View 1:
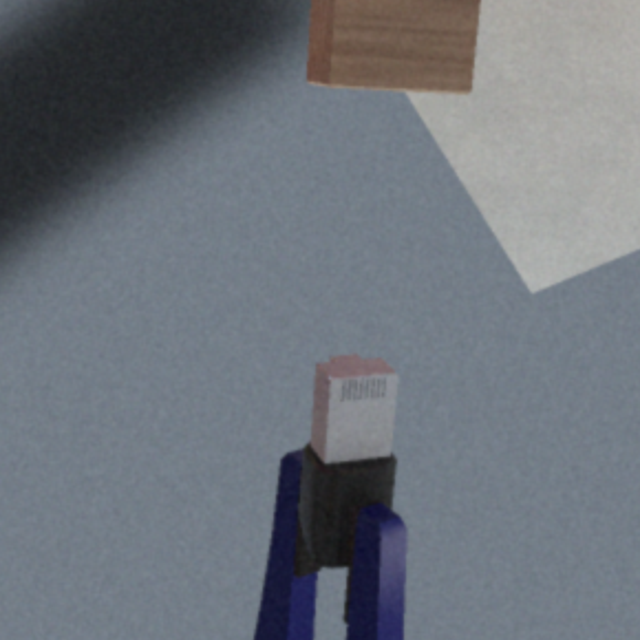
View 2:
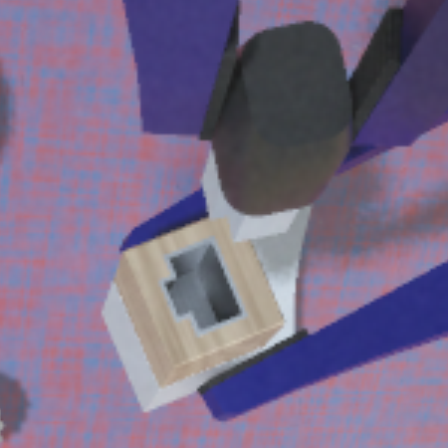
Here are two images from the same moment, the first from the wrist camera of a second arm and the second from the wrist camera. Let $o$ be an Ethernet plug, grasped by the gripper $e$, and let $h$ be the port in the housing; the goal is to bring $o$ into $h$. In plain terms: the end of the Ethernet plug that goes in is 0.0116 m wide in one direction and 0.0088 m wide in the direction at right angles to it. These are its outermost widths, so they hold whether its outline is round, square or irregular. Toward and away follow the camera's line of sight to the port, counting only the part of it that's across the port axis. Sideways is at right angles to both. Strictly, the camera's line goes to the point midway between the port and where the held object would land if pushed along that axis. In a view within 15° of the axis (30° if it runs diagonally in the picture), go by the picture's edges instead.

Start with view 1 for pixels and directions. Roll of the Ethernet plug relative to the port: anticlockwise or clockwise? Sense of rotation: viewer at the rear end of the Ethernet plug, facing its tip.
clockwise

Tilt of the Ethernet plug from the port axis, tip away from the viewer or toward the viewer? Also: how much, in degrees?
toward, 5.0°

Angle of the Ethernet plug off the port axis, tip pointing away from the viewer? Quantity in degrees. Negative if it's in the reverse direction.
-5.0

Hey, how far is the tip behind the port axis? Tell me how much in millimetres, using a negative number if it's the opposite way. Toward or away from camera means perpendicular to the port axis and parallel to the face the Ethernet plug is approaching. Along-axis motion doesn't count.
2
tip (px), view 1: (357,367)
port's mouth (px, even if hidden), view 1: (383,88)
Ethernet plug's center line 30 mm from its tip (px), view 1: (343,530)
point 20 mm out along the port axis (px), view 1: (372,223)
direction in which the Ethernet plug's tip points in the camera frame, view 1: [0.05, -0.95, -0.31]
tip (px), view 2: (249,191)
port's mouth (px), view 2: (205,286)
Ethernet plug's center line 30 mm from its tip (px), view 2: (290,99)
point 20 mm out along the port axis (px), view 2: (230,246)
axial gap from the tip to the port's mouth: 44 mm
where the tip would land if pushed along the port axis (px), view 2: (191,291)
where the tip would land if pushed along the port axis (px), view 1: (379,88)

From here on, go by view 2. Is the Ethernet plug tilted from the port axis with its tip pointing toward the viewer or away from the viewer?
away

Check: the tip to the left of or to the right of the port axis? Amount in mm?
left, 1 mm

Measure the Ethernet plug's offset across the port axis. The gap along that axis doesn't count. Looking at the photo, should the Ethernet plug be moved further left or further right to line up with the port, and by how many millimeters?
Further right, 1 mm
